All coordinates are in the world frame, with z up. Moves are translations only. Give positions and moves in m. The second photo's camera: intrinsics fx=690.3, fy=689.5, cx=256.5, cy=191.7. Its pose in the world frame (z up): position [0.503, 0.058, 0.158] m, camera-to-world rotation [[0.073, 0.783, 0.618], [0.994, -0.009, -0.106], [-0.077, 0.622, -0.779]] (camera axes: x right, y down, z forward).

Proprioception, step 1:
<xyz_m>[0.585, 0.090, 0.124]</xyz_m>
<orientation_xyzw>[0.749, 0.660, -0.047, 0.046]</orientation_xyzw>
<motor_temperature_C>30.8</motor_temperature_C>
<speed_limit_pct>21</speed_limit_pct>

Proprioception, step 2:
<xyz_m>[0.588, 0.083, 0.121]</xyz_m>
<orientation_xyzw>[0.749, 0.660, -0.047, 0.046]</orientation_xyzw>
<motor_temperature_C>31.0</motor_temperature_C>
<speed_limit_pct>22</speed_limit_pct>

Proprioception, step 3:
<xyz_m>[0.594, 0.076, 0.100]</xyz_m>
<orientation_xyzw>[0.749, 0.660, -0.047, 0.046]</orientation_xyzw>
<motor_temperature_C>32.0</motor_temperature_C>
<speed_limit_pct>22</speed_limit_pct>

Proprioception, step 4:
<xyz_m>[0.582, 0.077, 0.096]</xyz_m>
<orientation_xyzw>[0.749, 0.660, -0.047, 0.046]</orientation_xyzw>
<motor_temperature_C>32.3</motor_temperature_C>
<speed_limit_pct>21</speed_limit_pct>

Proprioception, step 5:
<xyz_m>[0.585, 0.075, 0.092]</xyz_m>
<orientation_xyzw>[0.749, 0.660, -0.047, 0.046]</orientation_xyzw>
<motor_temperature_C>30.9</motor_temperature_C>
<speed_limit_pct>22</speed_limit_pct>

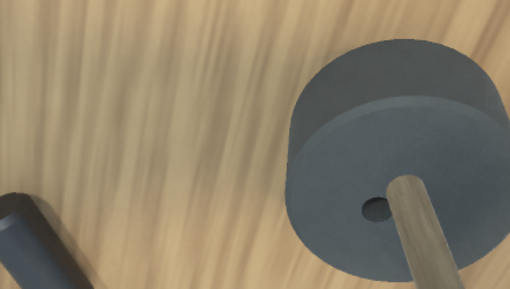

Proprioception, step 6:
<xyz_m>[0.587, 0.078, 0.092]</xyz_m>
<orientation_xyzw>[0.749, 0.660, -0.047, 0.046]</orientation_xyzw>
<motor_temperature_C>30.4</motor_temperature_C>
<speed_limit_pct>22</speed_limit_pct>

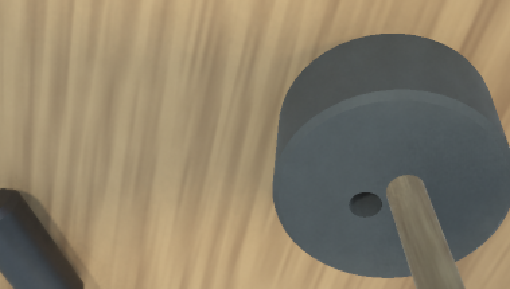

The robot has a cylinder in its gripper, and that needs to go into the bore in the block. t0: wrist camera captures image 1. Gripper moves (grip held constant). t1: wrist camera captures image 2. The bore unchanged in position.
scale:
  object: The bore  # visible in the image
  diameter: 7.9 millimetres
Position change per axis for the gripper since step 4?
[0.005, 0.001, -0.004]
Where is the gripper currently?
[0.587, 0.078, 0.092]
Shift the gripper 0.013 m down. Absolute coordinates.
[0.587, 0.078, 0.079]
